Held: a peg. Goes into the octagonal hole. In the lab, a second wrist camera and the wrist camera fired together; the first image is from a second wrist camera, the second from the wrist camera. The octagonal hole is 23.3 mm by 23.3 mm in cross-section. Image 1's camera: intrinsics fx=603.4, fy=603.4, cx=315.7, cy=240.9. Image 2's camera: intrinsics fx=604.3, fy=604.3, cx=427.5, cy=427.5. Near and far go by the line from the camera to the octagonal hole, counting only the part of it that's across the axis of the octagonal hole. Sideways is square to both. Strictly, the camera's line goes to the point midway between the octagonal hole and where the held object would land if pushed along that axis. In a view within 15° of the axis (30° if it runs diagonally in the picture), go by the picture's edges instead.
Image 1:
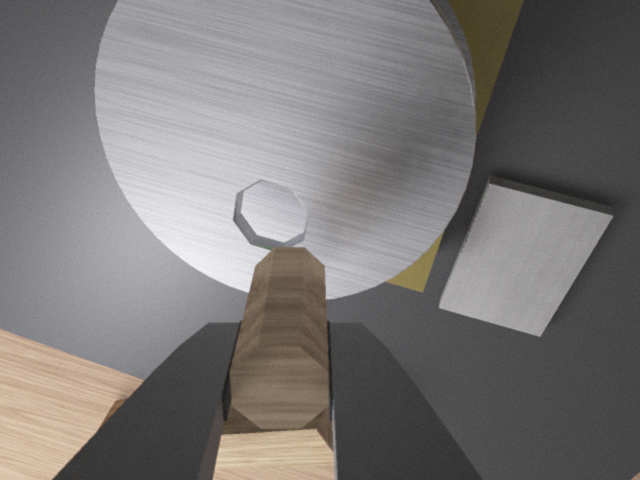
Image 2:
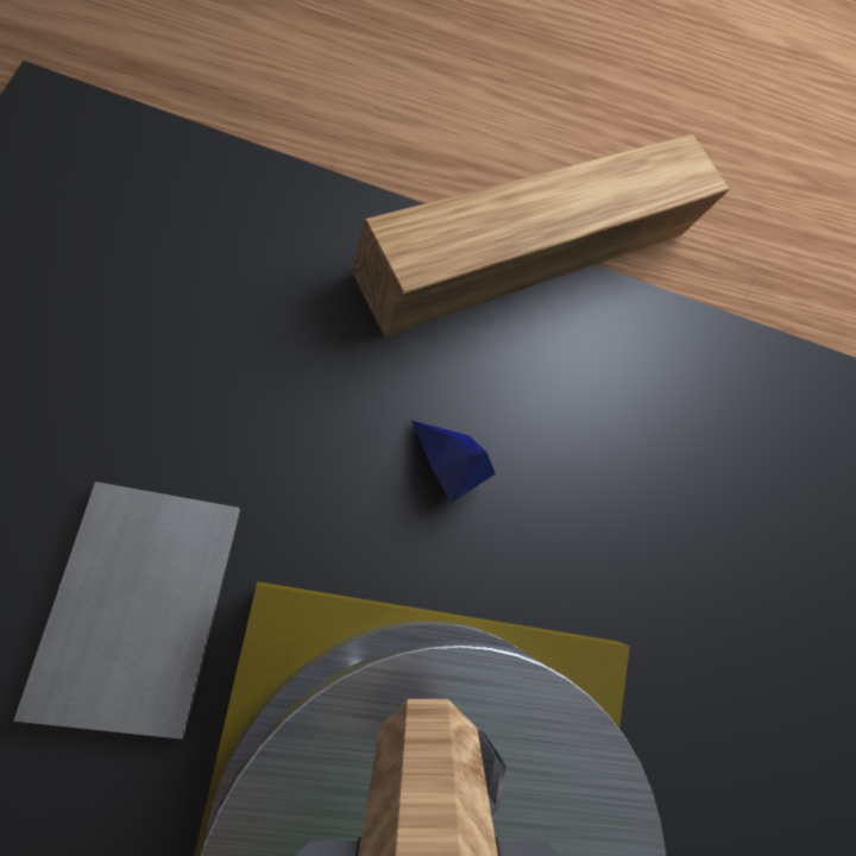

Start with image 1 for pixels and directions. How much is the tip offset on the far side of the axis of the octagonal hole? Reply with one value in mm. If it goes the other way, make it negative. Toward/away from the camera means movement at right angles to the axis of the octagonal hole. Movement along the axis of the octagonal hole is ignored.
+8
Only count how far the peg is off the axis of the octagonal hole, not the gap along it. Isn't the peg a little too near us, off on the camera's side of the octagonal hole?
No
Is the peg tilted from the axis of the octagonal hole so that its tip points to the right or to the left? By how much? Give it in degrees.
left, 8 degrees
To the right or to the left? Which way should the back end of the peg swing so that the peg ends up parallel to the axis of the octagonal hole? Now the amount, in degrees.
left, 8 degrees
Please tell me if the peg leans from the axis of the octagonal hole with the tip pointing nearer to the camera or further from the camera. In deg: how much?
further, 13 degrees
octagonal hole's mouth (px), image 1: x=270, y=217
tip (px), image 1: x=290, y=279
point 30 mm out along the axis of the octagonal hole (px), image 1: x=240, y=263
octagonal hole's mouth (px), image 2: x=455, y=781
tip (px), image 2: x=428, y=748
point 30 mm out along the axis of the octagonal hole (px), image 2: x=495, y=848
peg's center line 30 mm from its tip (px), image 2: x=428, y=839
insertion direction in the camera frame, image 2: [-0.22, 0.13, 0.97]
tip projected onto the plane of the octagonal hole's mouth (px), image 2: x=415, y=726
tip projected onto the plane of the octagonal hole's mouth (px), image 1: x=301, y=257
